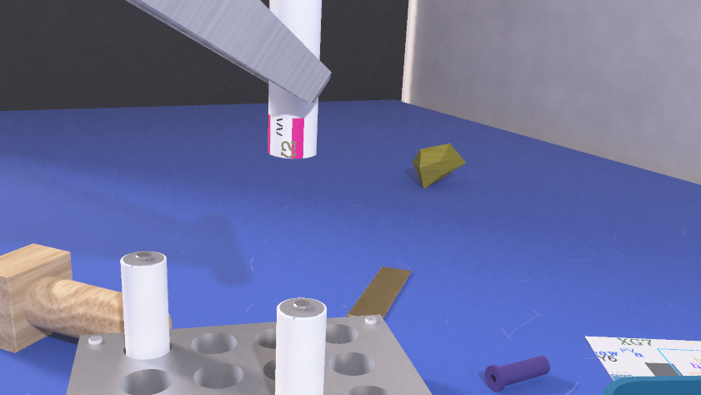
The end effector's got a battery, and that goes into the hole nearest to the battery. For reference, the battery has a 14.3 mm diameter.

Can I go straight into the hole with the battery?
Yes. It's lined up and straight, so push it straight in.
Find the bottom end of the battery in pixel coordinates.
(292, 153)
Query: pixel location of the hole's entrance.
(287, 369)
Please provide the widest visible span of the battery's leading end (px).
48 px
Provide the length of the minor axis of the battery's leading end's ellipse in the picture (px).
11 px
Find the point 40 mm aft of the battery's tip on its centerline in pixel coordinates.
(295, 12)
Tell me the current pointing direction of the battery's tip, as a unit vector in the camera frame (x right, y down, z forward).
[-0.06, 0.95, 0.32]
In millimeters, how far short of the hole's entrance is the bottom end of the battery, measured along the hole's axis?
72.5 mm
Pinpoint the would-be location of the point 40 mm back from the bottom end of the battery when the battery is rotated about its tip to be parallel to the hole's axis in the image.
(295, 13)
